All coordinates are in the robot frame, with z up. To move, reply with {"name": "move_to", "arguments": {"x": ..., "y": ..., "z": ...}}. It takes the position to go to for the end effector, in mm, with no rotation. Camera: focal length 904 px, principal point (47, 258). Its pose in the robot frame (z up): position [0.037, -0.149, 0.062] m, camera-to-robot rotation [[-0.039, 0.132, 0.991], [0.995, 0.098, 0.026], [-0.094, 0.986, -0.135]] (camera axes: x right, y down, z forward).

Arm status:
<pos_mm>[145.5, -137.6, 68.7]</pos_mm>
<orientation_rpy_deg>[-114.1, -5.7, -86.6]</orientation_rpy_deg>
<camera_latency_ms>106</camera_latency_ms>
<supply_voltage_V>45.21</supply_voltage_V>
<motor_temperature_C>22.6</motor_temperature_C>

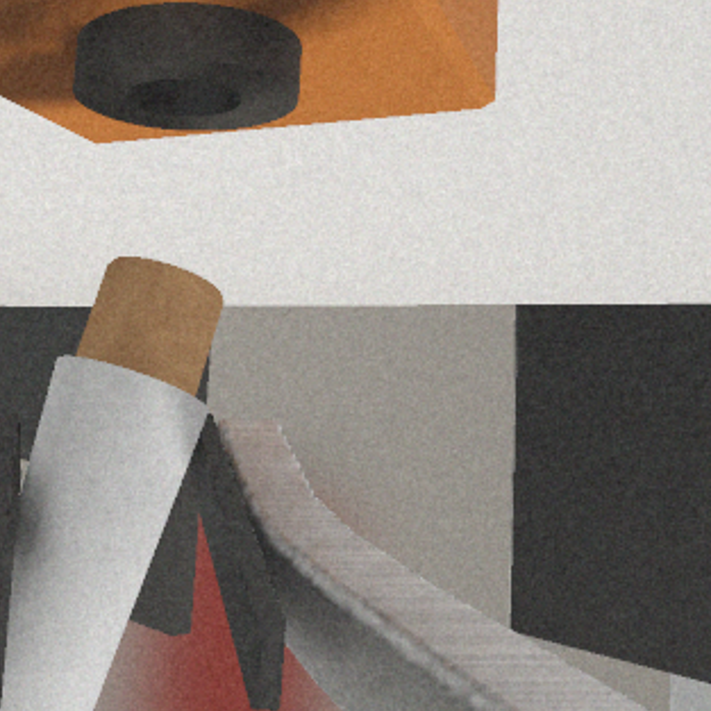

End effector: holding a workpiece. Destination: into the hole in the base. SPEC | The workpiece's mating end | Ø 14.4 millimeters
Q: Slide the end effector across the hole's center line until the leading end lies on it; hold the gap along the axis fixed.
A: {"name": "move_to", "arguments": {"x": 150.1, "y": -136.4, "z": 68.7}}
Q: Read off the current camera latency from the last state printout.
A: 106 ms
